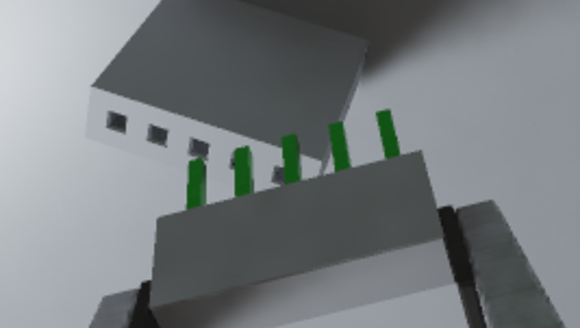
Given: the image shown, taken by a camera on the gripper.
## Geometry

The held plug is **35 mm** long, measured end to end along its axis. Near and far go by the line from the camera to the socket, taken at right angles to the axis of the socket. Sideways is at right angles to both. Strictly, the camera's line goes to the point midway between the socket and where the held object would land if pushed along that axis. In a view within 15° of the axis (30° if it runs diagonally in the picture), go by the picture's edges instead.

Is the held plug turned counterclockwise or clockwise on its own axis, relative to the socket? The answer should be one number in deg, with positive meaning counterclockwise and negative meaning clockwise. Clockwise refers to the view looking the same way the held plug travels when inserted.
27
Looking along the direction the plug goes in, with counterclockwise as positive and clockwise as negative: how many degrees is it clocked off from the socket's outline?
27°
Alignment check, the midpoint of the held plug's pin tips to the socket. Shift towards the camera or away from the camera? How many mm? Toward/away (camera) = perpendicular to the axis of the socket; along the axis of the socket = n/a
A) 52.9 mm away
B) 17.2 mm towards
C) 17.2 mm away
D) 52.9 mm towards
C
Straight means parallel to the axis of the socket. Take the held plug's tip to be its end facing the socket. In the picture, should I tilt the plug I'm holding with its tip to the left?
No
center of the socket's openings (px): (199, 149)
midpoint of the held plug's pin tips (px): (290, 140)
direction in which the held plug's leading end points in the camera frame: [-0.05, -0.48, 0.88]
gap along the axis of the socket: 7.7 mm
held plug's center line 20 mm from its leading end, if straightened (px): (255, 216)
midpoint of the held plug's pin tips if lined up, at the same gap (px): (184, 174)
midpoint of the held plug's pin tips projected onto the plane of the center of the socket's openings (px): (301, 115)
